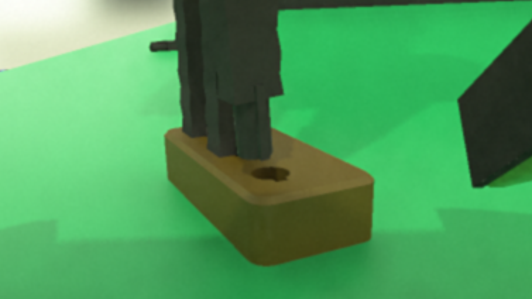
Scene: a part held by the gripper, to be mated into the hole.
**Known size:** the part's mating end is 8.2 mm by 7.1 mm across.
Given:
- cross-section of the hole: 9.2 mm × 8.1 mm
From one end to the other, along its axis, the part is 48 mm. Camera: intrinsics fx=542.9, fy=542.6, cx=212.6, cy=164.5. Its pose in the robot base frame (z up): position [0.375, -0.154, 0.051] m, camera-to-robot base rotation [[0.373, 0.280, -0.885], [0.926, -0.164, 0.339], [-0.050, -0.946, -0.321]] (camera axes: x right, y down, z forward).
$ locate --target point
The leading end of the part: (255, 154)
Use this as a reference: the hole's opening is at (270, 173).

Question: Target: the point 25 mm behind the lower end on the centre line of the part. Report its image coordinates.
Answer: (244, 25)
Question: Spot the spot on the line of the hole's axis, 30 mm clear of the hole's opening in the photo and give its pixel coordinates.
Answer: (267, 21)
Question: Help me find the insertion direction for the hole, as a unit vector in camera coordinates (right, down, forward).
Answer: [0.05, 0.95, 0.32]
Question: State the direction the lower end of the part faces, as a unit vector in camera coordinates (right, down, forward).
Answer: [0.11, 0.93, 0.35]
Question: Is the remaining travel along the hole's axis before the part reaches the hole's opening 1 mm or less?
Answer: No
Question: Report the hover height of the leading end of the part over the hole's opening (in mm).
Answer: 4.7 mm
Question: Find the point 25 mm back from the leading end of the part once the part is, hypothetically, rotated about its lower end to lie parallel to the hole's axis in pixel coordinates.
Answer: (251, 24)
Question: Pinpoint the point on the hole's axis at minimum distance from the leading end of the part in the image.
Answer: (269, 151)
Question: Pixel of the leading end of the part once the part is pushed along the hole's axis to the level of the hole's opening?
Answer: (255, 176)
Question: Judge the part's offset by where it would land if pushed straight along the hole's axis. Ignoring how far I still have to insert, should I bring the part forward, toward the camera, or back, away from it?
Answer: I should bring it back.
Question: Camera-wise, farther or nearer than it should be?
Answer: Nearer
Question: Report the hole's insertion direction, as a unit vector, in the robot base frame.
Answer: [0.00, 0.00, -1.00]
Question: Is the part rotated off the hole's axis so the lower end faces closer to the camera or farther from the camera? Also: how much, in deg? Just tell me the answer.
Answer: Farther, 2°
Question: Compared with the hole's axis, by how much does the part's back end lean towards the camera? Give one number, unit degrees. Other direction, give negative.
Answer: 2
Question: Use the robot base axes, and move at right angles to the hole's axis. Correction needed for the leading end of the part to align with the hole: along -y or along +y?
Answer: +y
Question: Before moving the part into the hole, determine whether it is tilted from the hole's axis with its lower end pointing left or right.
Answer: Right
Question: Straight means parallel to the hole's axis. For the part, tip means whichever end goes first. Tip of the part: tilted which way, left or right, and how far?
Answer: 3° to the right
